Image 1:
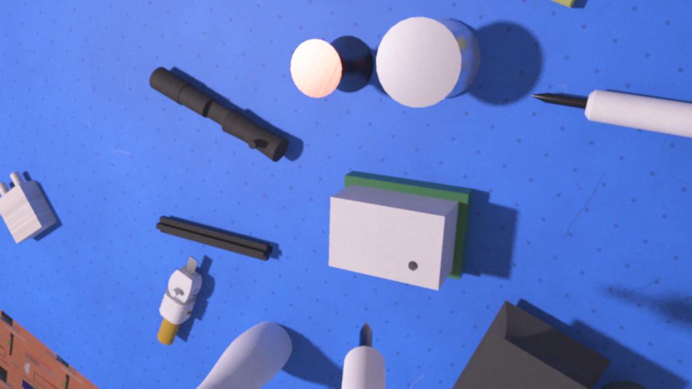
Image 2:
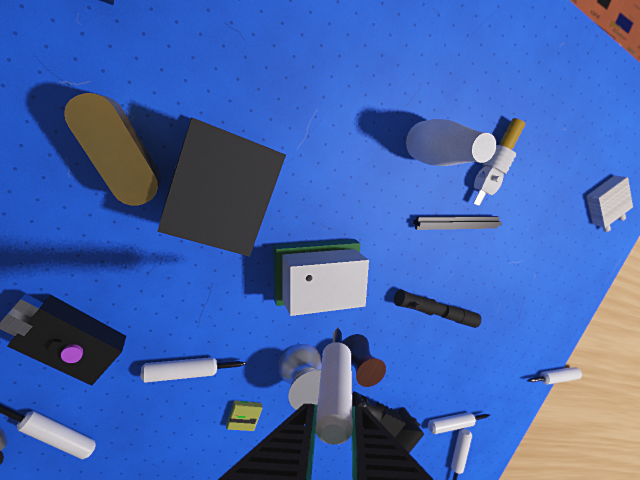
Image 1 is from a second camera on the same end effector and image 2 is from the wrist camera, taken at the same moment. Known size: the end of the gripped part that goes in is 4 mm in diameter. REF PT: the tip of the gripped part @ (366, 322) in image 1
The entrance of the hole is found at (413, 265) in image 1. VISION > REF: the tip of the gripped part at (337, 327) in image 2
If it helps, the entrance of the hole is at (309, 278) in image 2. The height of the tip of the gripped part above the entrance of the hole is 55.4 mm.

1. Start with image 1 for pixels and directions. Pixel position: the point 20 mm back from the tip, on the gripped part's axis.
(364, 358)
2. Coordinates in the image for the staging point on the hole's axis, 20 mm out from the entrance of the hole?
(396, 285)
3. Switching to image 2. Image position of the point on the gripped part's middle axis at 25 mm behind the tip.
(336, 357)
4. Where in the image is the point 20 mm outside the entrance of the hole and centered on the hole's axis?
(319, 291)
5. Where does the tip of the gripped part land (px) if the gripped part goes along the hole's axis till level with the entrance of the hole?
(305, 282)
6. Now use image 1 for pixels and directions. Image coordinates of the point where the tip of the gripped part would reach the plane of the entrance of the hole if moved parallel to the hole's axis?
(418, 261)
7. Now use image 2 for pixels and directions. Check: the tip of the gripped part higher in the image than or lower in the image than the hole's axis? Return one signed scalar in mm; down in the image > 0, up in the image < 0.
2.3
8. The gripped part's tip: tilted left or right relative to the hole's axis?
right
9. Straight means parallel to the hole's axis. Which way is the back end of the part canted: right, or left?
It's canted left.
